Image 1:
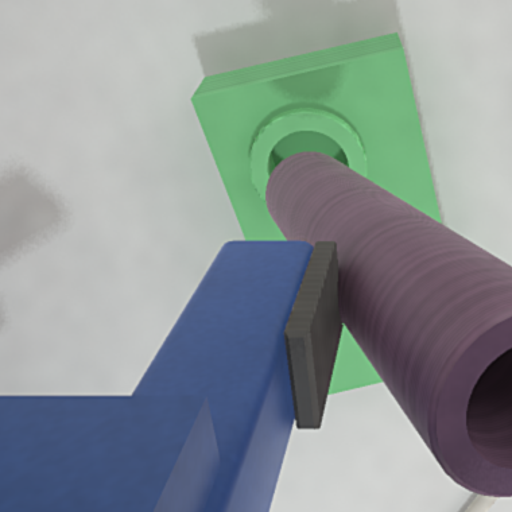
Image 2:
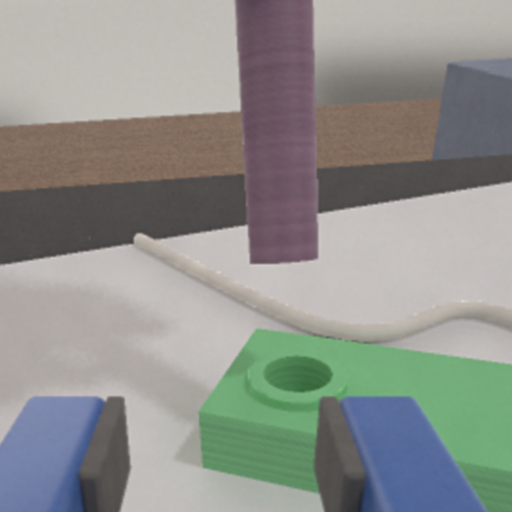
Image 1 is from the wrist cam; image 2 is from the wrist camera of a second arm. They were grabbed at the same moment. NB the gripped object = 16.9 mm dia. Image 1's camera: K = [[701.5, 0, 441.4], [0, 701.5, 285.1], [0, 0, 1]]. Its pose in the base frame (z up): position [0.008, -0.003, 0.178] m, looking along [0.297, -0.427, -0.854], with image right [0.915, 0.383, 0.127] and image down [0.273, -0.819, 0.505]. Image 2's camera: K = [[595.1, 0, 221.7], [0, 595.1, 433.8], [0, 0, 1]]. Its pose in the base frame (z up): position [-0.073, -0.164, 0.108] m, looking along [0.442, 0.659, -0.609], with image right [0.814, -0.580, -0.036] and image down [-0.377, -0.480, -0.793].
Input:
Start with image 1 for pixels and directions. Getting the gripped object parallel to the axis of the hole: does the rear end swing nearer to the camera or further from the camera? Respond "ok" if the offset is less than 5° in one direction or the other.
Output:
Further
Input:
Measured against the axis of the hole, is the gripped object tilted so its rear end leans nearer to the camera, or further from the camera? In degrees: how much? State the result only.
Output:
Nearer, 14°
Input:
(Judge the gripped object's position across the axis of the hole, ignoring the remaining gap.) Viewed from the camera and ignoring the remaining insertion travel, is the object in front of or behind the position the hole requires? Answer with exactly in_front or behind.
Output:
in_front
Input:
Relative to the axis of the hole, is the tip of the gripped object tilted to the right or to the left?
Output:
Left
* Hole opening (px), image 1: (308, 169)
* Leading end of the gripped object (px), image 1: (310, 195)
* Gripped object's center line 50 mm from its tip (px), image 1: (385, 266)
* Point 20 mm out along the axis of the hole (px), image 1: (305, 204)
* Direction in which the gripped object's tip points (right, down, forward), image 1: [-0.36, -0.29, 0.89]
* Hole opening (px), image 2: (297, 373)
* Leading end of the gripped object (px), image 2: (284, 260)
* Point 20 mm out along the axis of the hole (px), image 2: (300, 304)
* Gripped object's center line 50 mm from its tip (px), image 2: (274, 22)
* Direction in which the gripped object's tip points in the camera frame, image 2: [0.08, 0.94, 0.33]
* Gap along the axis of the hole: 29.6 mm
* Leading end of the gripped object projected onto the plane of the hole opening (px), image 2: (281, 364)
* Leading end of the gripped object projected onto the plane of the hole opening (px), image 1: (314, 144)
